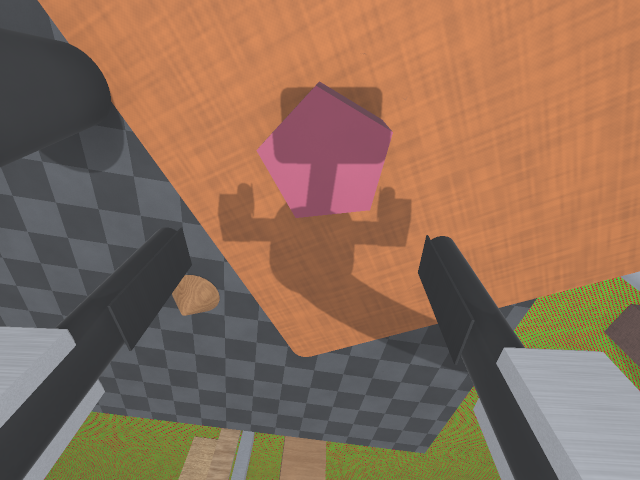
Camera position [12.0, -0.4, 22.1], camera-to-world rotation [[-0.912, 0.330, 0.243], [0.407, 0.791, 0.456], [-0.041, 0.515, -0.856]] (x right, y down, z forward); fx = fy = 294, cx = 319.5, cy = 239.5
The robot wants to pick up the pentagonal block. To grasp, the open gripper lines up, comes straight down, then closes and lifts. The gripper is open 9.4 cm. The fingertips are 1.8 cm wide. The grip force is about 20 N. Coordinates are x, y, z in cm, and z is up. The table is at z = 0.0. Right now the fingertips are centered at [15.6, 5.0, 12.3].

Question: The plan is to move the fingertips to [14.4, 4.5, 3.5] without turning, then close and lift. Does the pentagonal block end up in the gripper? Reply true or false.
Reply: true

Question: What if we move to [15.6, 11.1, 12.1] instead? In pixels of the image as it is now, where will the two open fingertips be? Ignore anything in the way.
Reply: [262, 340] and [451, 347]

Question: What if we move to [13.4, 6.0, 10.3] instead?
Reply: [258, 224] and [465, 231]

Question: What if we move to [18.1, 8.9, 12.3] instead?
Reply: [196, 326] and [391, 334]
